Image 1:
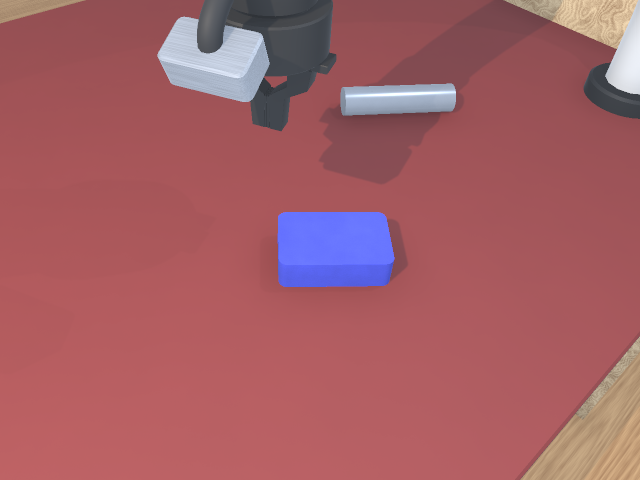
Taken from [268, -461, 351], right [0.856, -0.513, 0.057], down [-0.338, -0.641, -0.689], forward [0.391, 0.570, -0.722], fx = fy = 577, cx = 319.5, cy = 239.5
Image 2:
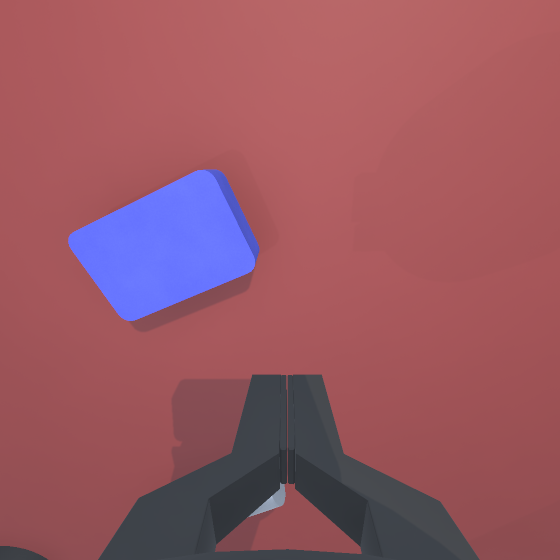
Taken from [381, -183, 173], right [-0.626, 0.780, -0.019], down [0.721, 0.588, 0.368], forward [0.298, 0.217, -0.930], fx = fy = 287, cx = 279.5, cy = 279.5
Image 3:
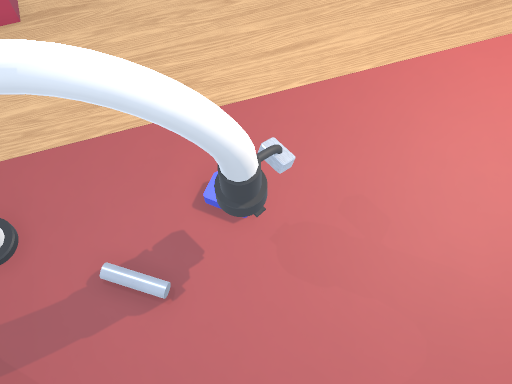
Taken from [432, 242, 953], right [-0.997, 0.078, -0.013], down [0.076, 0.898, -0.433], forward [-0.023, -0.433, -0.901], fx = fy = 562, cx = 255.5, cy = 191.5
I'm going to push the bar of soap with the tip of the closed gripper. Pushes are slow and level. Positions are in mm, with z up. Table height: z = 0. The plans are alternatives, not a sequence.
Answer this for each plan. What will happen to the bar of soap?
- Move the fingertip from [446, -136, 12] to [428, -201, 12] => It slides, and turns counterclockwise by about 40° (seen from above).
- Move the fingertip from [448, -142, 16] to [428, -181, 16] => It slides, and turns counterclockwise by about 25° (seen from above).
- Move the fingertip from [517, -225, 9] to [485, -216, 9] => It slides along with almost no turn.
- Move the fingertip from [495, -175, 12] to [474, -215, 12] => It slides, and turns clockwise by about 30° (seen from above).
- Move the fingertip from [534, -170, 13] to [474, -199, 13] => It slides, and turns clockwise by about 20° (seen from above).
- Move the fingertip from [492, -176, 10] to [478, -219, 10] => It slides, and turns clockwise by about 35° (seen from above).
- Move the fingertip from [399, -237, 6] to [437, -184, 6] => It slides, and turns clockwise by about 40° (seen from above).
